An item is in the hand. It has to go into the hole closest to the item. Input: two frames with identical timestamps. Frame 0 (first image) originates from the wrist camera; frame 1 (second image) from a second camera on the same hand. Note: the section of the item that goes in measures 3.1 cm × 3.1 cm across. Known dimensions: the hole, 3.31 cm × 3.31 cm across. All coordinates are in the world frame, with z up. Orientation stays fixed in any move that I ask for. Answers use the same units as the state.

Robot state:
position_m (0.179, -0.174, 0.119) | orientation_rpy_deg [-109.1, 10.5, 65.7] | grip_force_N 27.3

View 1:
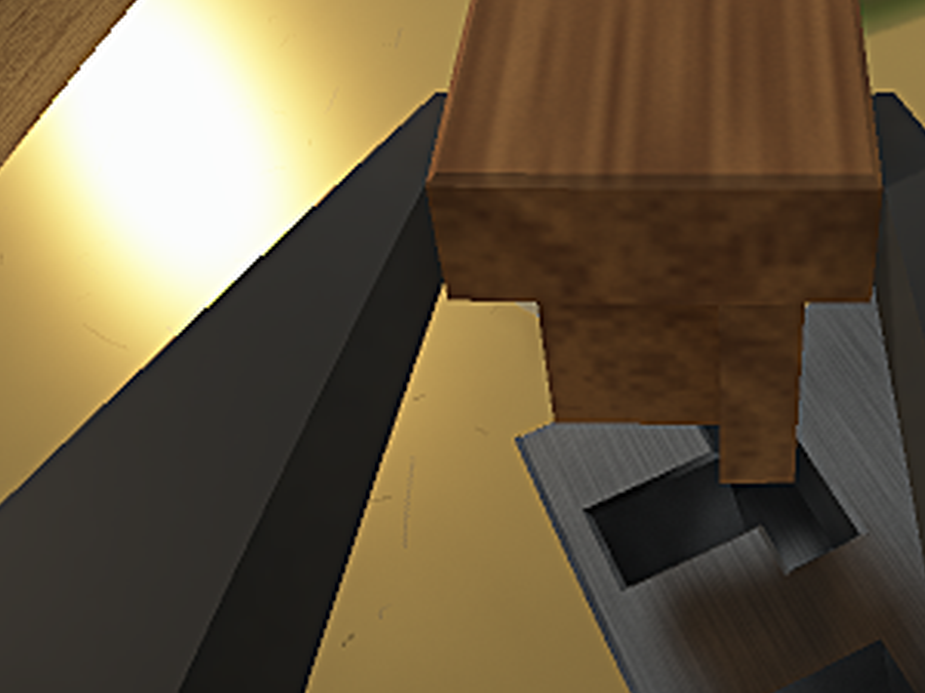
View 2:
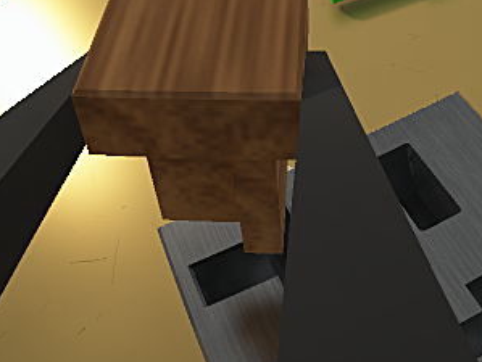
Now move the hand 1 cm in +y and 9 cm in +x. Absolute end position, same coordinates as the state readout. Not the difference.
(0.269, -0.164, 0.119)
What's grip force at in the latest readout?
27.3 N
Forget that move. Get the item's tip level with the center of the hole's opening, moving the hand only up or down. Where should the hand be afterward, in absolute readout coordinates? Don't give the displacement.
(0.179, -0.174, 0.090)
